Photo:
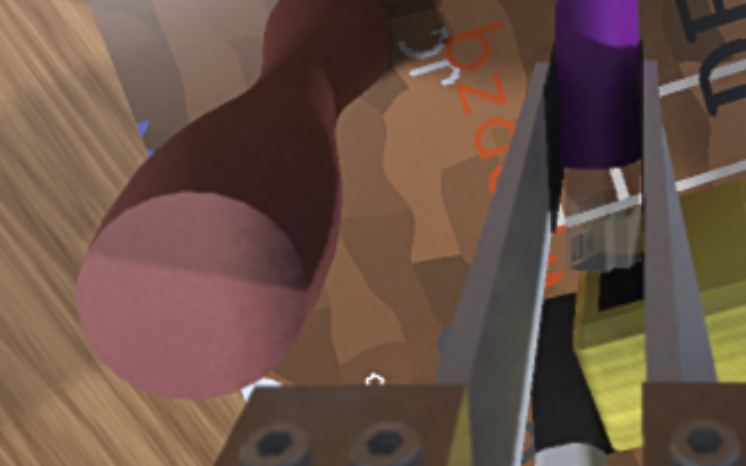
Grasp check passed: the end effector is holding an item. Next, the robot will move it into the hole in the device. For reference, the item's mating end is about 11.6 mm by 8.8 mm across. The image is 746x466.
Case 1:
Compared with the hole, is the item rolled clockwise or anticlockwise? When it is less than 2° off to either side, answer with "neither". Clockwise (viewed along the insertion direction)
clockwise
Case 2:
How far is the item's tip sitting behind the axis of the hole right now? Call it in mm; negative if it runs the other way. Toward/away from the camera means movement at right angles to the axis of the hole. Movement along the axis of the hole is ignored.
0.5
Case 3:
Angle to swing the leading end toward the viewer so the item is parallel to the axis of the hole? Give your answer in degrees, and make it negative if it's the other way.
-17
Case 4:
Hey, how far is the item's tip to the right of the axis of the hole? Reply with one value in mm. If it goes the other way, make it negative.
-1.9
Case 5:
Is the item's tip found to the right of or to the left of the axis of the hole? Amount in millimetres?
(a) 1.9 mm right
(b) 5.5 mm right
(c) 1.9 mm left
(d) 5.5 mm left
c
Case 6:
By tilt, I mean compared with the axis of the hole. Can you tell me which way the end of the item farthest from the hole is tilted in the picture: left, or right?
Right
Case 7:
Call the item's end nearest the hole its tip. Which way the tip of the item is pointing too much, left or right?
It points too much to the left.
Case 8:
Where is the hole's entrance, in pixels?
(621, 280)
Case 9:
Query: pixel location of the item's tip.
(601, 262)
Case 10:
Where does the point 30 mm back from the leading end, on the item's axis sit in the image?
(597, 65)
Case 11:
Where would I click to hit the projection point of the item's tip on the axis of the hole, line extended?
(613, 259)
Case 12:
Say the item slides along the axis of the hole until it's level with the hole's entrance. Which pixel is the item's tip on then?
(610, 284)
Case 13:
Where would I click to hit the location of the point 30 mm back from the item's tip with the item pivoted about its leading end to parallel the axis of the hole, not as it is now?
(537, 91)
